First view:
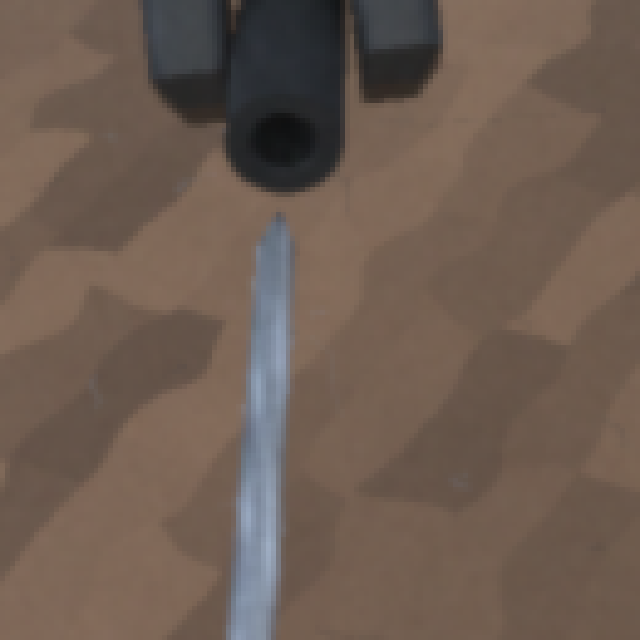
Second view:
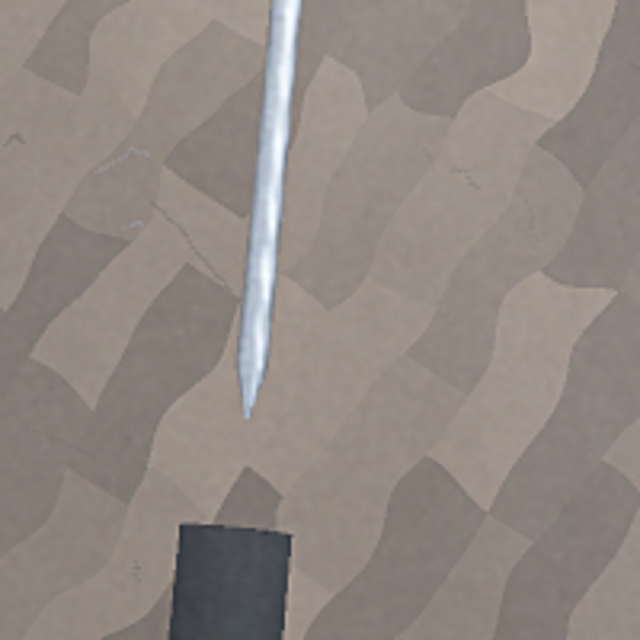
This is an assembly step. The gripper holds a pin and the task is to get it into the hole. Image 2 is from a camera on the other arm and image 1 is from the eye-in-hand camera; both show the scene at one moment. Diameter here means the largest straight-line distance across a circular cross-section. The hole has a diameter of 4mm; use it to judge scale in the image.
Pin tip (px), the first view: (279, 214)
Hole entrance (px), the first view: (283, 144)
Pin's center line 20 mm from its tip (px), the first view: (264, 441)
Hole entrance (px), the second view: (236, 529)
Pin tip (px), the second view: (246, 417)
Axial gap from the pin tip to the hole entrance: 7 mm
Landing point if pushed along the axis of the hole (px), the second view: (236, 529)
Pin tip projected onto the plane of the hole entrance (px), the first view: (283, 144)
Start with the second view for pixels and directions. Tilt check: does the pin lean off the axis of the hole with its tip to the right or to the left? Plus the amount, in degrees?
0°
